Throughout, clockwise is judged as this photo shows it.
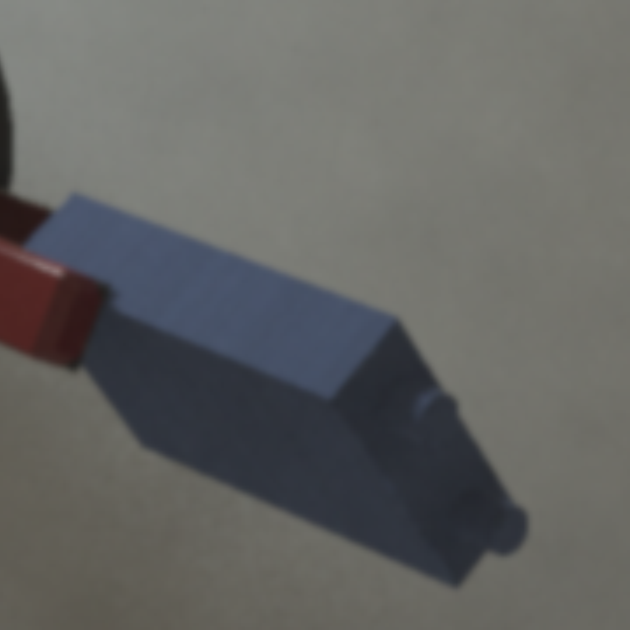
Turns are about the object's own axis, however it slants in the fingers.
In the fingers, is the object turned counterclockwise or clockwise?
Clockwise
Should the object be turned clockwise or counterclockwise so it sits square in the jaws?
Counterclockwise
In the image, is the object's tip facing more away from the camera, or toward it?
Toward
